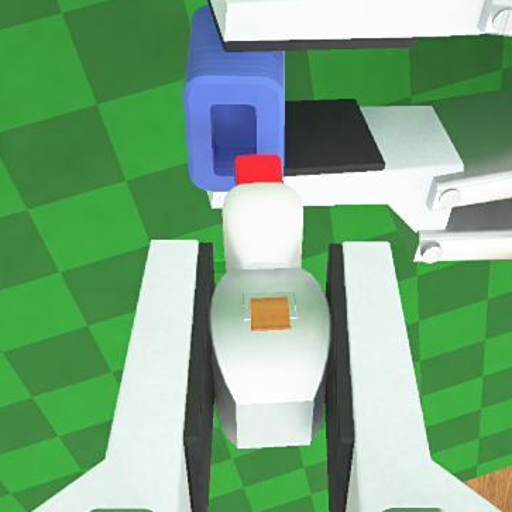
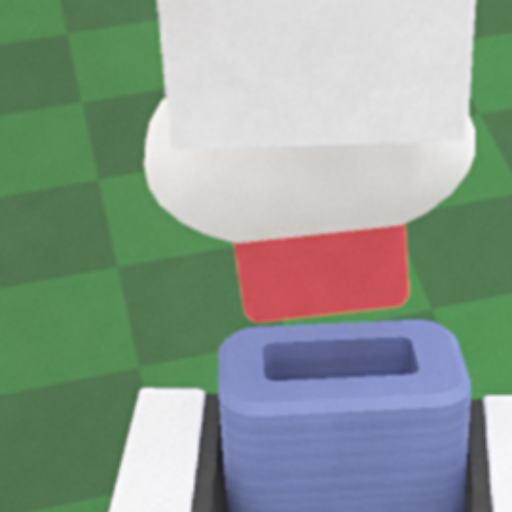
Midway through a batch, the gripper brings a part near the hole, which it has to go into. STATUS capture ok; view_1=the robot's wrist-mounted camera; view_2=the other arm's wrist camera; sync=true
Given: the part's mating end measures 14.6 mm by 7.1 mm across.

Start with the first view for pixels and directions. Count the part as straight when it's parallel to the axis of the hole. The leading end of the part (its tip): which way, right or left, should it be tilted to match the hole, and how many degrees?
Right, 3.9°
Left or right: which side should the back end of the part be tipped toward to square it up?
Left
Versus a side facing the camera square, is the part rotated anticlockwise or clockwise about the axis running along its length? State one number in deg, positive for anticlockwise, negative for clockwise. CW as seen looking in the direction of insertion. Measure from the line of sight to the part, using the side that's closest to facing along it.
-2.6
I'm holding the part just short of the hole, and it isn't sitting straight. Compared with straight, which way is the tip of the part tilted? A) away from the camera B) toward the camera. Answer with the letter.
B
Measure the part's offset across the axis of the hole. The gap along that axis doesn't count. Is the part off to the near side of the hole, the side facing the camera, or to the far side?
far
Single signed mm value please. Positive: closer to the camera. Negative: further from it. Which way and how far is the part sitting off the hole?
-1
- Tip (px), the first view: [257, 186]
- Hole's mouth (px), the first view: [234, 141]
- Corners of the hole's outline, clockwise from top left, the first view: [209, 104], [256, 104], [256, 176], [213, 176]
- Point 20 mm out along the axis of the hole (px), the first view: [229, 226]
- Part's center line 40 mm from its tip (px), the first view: [273, 404]
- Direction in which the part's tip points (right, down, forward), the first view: [-0.09, -0.79, 0.61]
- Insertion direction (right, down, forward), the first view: [-0.02, -0.74, 0.67]
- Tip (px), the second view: [325, 294]
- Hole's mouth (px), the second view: [339, 358]
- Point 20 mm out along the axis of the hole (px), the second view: [338, 162]
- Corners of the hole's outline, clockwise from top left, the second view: [261, 343], [410, 336], [420, 374], [264, 381]
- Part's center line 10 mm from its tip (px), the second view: [314, 194]
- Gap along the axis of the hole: 9 mm
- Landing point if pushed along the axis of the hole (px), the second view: [326, 380]
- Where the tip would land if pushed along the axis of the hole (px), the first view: [258, 149]
